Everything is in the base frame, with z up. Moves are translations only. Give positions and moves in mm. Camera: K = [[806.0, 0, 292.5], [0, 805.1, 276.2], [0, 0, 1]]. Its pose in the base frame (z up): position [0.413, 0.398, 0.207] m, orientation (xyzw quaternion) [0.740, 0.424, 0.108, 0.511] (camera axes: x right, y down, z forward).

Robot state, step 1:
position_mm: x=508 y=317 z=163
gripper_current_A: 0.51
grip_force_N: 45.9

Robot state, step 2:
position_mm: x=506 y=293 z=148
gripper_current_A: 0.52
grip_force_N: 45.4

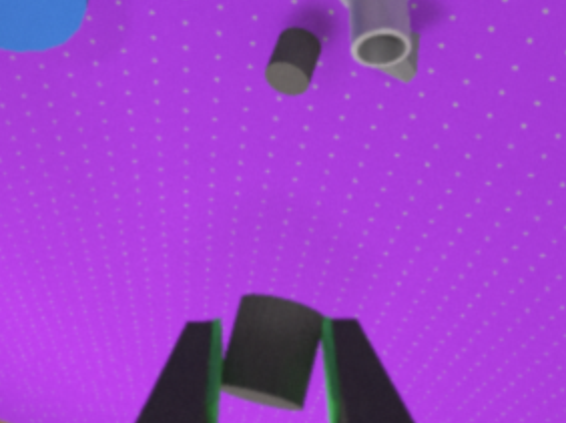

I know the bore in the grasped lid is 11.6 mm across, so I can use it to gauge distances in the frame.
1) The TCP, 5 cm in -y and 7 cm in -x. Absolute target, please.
x=436 y=243 z=148
